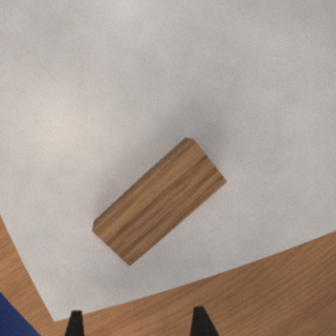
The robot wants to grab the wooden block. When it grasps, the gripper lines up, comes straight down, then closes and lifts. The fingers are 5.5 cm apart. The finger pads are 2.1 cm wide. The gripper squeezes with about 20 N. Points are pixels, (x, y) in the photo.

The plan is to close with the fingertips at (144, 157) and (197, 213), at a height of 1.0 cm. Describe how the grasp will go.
It's held firmly, and lifts cleanly.
